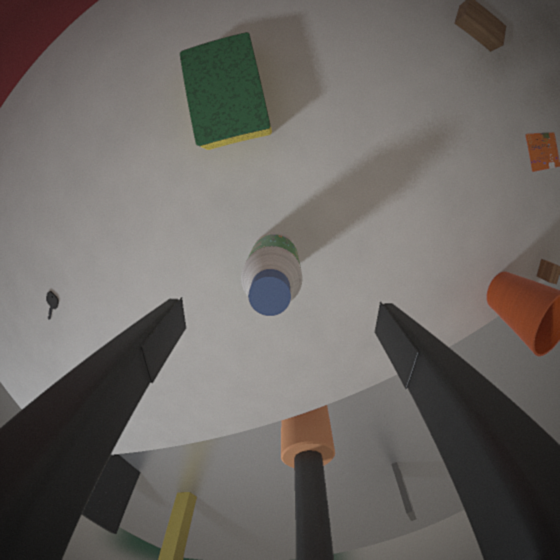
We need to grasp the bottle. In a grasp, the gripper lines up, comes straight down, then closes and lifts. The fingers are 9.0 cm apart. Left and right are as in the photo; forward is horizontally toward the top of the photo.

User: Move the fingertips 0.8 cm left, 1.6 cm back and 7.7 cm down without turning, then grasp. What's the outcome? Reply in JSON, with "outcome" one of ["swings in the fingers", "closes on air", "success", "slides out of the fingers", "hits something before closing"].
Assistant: {"outcome": "success"}

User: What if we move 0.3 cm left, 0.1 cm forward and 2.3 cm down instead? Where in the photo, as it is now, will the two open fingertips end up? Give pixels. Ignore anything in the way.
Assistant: [193, 293] and [359, 296]

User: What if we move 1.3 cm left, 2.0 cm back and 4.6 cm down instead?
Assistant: [193, 308] and [331, 312]
